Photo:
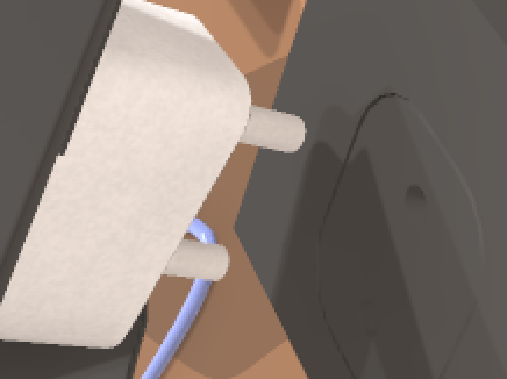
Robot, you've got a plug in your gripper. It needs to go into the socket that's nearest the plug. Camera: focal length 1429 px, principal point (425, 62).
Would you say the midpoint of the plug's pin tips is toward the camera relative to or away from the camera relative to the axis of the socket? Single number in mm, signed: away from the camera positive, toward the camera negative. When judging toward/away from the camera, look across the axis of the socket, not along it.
8

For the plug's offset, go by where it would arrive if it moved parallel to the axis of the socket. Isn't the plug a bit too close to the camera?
No

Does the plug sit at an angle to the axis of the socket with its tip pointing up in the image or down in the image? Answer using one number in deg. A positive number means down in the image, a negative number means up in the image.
13

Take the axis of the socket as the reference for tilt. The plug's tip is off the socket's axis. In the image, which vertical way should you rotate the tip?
Up

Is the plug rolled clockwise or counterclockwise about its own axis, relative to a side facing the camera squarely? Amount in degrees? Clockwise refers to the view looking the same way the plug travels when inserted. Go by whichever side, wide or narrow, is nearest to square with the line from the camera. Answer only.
30° clockwise

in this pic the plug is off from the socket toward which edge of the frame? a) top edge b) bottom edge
a

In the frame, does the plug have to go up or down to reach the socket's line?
It has to go down in the frame.

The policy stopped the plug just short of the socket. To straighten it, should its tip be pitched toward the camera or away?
Its tip should be pitched toward the camera.

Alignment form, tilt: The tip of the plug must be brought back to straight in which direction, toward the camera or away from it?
The tip must be brought back 15° toward the camera.

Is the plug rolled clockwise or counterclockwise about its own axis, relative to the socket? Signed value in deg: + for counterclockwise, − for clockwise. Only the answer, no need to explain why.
8

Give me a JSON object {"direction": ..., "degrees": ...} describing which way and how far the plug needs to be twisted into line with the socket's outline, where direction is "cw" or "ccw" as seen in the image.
{"direction": "cw", "degrees": 8}
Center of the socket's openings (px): (391, 263)
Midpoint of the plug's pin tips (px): (257, 200)
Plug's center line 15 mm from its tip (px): (152, 181)
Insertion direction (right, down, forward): [0.85, -0.06, 0.53]
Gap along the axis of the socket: 12 mm
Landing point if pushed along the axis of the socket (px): (347, 189)
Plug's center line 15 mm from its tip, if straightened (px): (137, 214)
